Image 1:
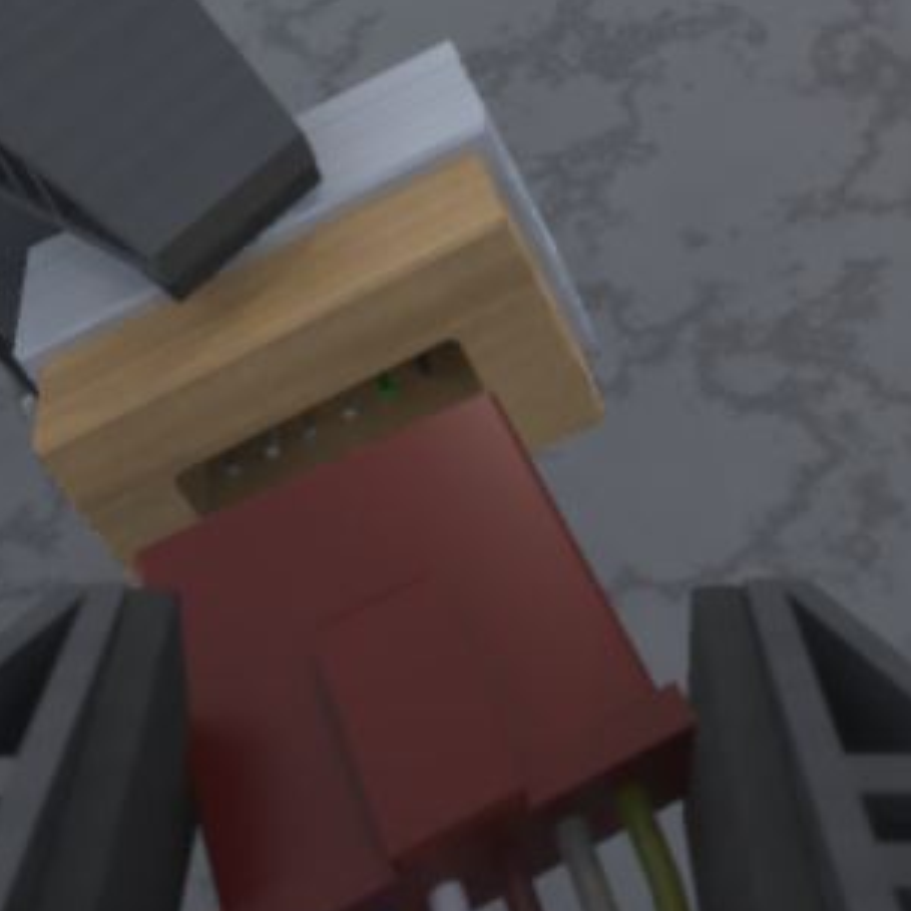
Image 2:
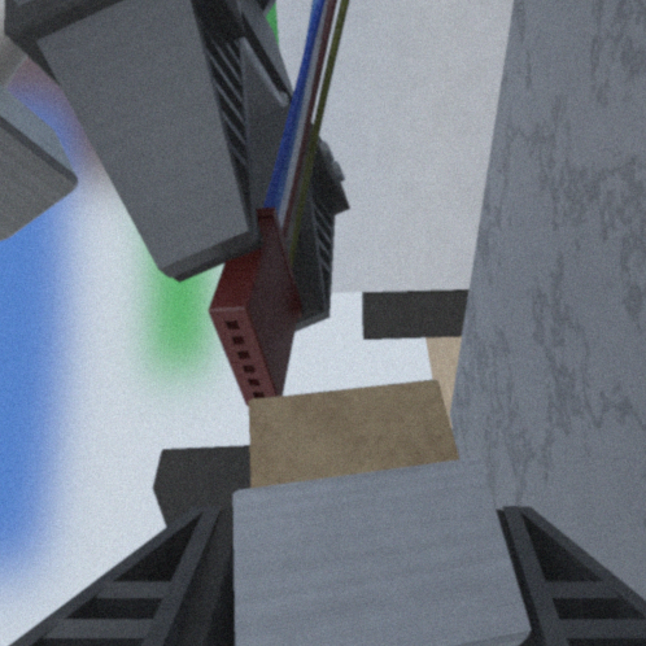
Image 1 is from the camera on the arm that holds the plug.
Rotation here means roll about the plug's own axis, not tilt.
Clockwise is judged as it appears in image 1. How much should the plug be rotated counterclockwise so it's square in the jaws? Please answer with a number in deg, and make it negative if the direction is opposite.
-8.8

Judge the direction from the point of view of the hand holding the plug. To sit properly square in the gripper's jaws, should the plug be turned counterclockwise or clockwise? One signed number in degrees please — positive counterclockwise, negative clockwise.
-8.8

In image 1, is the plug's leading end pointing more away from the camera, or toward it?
away

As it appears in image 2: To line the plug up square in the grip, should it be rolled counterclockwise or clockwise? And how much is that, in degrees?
8.8° counterclockwise
